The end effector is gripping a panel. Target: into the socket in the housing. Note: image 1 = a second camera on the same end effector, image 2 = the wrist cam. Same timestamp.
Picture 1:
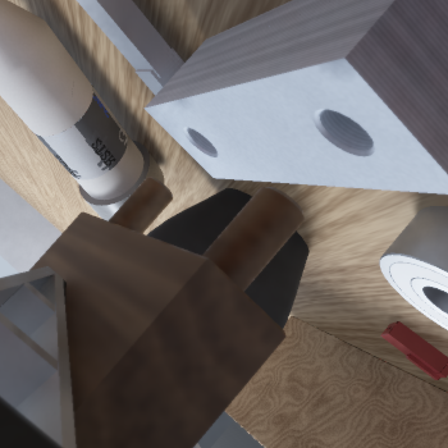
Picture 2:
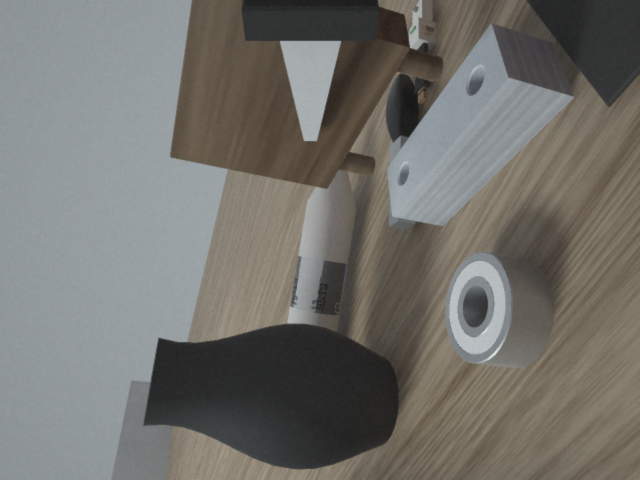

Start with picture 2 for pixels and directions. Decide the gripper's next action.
It's lined up and straight, so slide it straight in.
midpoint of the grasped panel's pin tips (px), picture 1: x=209, y=192
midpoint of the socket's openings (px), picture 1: x=256, y=138
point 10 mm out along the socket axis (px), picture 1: x=218, y=181
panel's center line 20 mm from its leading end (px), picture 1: x=132, y=280
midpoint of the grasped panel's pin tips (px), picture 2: x=401, y=123
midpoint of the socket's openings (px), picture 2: x=435, y=132
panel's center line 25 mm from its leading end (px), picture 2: x=329, y=105
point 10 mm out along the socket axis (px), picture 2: x=408, y=125
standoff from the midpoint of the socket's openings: 0.0124 m
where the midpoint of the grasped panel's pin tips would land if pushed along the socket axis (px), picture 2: x=435, y=132
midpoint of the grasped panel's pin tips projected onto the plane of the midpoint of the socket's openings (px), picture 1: x=256, y=138
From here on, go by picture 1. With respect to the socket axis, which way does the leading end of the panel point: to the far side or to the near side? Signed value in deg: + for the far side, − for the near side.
0
